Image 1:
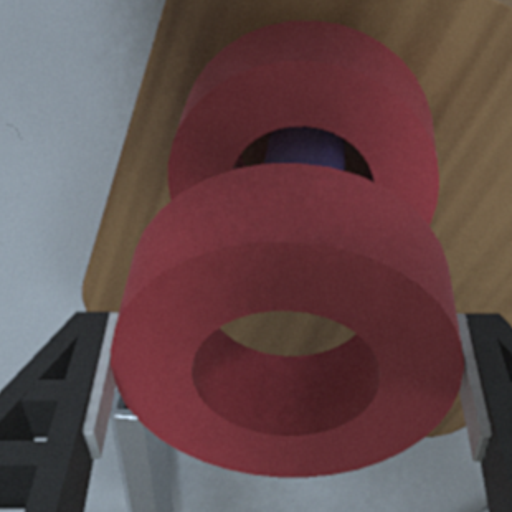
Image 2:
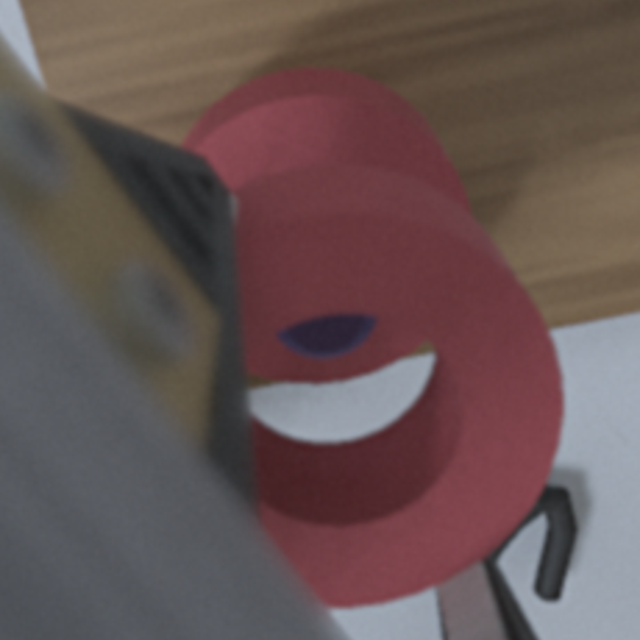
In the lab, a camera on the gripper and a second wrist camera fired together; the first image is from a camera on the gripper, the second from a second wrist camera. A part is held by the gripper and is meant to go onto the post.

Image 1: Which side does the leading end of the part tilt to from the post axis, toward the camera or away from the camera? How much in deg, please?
Toward, 2 degrees
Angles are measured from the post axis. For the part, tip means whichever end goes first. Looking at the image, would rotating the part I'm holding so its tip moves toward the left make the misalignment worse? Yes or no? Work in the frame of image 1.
Yes
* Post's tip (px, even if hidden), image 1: [294, 266]
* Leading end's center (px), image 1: [289, 297]
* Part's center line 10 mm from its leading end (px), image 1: [286, 355]
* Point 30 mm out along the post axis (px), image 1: [275, 442]
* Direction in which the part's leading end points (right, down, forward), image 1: [0.04, -0.73, 0.68]
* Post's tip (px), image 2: [324, 318]
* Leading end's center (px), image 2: [330, 349]
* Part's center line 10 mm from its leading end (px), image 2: [339, 400]
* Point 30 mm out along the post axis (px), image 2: [347, 506]
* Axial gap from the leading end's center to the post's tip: 6.2 mm
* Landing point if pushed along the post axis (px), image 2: [326, 319]
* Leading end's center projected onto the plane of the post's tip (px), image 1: [292, 267]
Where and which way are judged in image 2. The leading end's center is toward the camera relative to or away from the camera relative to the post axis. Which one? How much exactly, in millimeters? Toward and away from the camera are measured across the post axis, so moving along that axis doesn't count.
Away, 0.1 mm
